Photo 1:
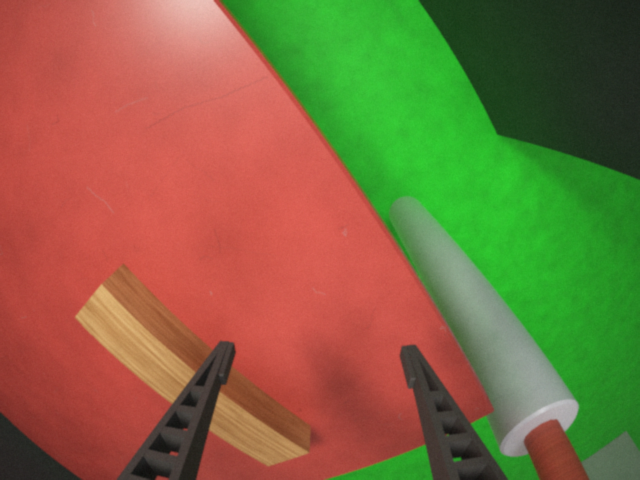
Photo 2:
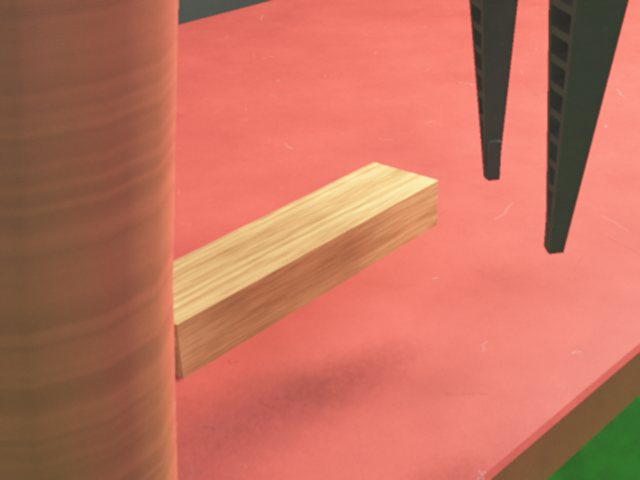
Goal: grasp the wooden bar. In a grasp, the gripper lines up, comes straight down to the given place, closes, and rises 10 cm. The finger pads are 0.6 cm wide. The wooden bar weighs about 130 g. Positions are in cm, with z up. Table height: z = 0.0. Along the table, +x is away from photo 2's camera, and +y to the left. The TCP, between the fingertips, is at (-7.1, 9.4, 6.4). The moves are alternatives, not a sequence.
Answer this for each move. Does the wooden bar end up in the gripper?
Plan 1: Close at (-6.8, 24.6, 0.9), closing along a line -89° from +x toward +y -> No
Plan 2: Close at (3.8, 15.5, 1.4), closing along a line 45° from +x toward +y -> Yes
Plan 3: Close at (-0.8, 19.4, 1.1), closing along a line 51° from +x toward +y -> Yes
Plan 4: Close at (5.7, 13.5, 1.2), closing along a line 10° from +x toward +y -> No
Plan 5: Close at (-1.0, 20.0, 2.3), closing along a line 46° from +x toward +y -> Yes
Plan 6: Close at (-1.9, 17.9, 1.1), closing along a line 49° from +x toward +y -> No
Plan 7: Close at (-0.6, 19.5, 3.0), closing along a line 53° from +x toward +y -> No
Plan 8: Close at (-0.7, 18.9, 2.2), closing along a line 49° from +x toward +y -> Yes
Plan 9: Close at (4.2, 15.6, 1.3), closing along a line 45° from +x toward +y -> Yes
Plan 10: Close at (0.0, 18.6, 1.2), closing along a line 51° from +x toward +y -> Yes
